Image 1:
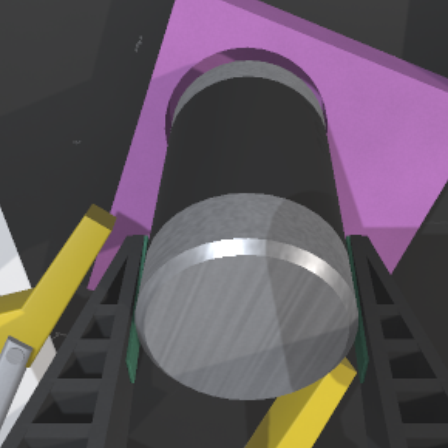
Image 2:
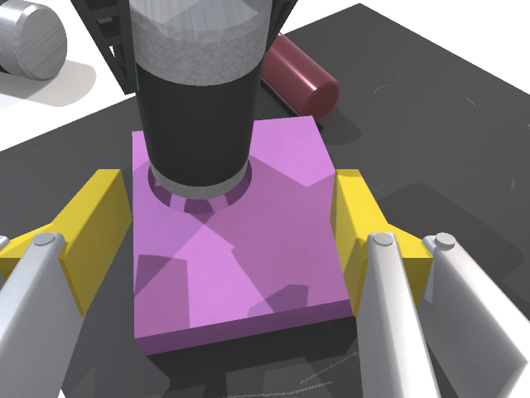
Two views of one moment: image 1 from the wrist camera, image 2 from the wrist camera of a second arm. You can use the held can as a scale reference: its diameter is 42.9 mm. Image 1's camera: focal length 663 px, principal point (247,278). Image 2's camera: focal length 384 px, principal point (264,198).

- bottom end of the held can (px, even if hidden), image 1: (248,131)
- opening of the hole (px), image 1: (246,130)
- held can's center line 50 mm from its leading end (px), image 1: (247,237)
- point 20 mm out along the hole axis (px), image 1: (246,158)
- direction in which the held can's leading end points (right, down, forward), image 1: [0.01, -0.65, 0.76]
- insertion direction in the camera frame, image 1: [0.00, -0.55, 0.84]
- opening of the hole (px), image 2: (200,171)
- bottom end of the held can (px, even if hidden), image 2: (199,161)
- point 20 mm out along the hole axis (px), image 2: (197,139)
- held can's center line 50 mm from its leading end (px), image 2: (197,73)
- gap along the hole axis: 5.0 mm
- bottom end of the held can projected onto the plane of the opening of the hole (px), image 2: (200,168)
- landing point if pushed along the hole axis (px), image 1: (248,125)
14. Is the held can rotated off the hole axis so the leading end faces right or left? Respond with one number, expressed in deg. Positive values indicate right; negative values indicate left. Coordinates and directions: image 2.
-2
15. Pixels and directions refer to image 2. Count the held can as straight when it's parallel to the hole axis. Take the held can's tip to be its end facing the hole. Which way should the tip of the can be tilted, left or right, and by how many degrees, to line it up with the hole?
Right, 2 degrees
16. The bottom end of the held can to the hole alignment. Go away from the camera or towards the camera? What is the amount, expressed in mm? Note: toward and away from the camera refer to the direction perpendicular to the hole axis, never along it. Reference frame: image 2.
towards, 1.9 mm
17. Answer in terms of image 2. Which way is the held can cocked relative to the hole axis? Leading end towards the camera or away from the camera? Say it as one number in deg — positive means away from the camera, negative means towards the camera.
7
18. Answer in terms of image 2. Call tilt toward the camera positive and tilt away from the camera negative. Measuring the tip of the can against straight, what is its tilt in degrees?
-7°
